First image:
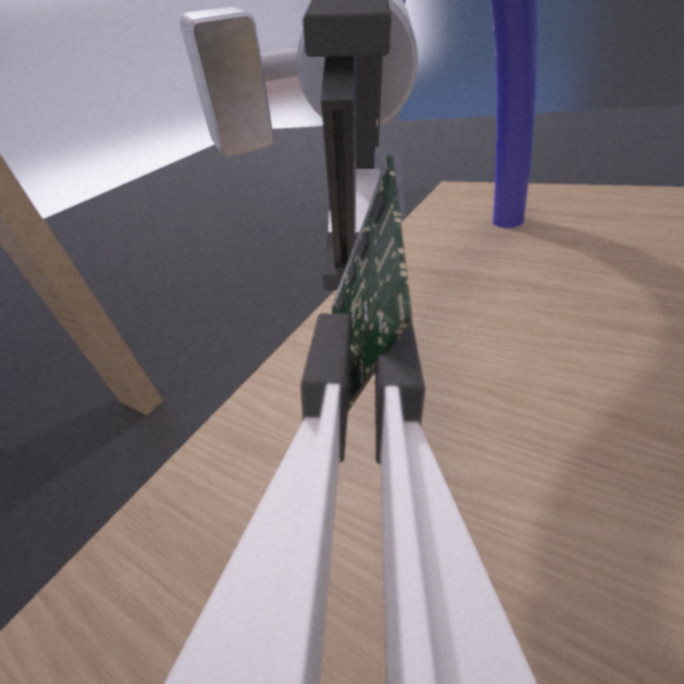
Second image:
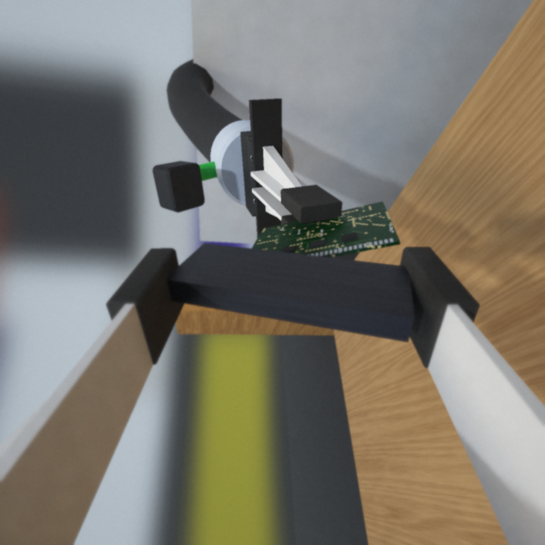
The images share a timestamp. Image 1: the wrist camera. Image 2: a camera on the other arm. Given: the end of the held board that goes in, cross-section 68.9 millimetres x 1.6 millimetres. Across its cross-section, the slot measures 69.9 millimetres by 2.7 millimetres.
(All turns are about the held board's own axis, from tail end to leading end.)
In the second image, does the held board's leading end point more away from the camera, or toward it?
Toward

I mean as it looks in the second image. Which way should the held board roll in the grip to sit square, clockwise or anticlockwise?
Clockwise

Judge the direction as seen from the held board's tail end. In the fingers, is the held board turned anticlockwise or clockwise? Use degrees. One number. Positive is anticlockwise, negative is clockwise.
-15.8

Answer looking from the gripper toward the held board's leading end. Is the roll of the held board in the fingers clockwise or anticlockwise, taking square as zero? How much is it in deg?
Clockwise, 15.8 deg

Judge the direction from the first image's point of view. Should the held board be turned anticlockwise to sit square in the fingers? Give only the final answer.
Yes
